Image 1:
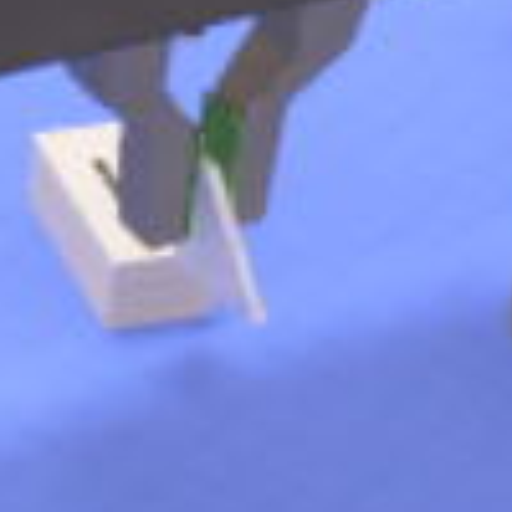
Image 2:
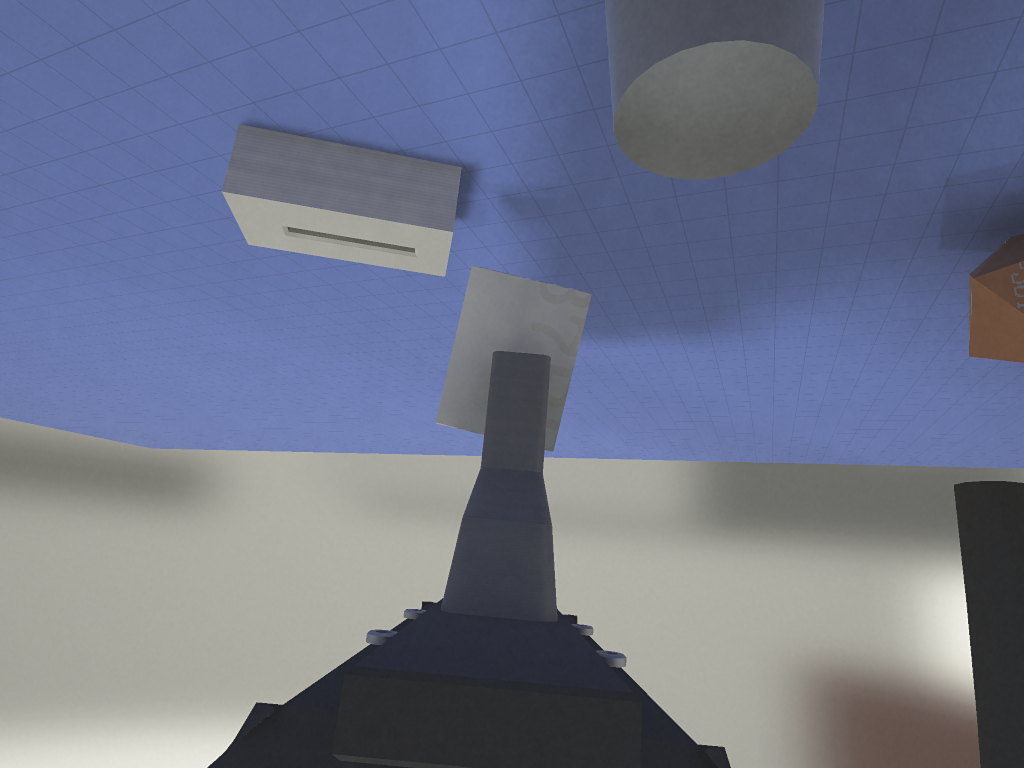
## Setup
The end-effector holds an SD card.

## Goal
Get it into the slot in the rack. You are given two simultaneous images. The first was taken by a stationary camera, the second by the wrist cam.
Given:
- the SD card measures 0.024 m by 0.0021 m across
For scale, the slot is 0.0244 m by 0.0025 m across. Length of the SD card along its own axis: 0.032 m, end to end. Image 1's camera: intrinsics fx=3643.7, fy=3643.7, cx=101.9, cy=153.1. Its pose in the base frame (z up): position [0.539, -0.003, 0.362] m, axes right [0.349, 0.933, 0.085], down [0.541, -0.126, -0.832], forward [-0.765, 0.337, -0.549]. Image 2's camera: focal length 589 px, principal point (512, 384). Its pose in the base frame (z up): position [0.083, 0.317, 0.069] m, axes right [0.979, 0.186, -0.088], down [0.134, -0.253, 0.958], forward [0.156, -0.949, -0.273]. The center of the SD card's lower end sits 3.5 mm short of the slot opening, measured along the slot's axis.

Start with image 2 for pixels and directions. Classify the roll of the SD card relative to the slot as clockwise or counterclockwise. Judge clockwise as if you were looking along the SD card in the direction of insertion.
counterclockwise
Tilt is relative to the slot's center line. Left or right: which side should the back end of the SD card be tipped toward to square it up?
Right
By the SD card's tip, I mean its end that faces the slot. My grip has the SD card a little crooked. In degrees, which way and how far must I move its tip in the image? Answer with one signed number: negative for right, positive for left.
5°
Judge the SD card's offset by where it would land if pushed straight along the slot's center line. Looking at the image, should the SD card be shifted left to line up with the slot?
Yes
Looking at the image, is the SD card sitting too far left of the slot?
No
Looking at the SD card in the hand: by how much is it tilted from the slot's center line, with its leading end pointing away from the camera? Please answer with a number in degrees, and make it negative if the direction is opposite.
-20
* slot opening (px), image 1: (122, 194)
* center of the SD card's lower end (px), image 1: (222, 292)
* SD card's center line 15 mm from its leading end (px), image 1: (199, 221)
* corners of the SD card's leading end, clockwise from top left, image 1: (179, 265), (190, 259), (266, 320), (255, 327)
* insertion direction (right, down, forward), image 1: [-0.09, 0.83, 0.55]
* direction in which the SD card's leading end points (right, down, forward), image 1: [0.26, 0.79, 0.56]
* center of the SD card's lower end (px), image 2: (531, 279)
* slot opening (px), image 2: (351, 242)
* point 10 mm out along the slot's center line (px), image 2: (343, 289)
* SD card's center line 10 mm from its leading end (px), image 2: (520, 329)
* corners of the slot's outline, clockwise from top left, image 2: (285, 228), (414, 249), (414, 255), (288, 234)
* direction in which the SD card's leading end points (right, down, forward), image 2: [0.23, -0.97, -0.05]
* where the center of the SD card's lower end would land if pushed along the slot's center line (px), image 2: (533, 263)
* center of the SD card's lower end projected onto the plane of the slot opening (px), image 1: (220, 310)
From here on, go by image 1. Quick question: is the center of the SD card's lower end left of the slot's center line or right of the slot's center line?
right
